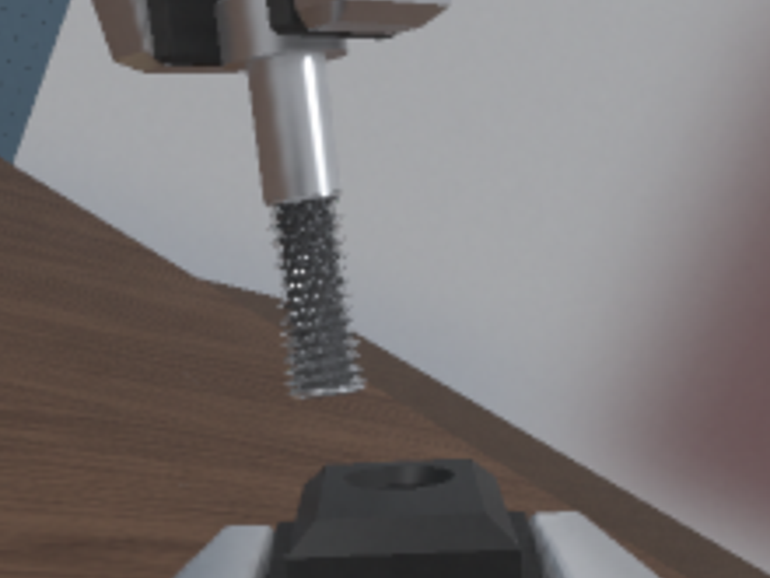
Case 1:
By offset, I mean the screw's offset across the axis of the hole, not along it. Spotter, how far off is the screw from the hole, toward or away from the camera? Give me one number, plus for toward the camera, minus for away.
+6 mm

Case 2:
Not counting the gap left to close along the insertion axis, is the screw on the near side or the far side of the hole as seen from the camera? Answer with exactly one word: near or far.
near

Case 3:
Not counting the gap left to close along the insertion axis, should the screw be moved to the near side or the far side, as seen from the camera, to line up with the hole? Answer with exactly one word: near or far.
far

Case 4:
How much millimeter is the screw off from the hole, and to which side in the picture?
5 mm to the left

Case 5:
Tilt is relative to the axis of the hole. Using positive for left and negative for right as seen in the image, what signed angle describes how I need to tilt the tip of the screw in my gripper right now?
4.1°

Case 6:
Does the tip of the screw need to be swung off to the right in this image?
No.

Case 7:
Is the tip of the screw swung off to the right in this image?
Yes.
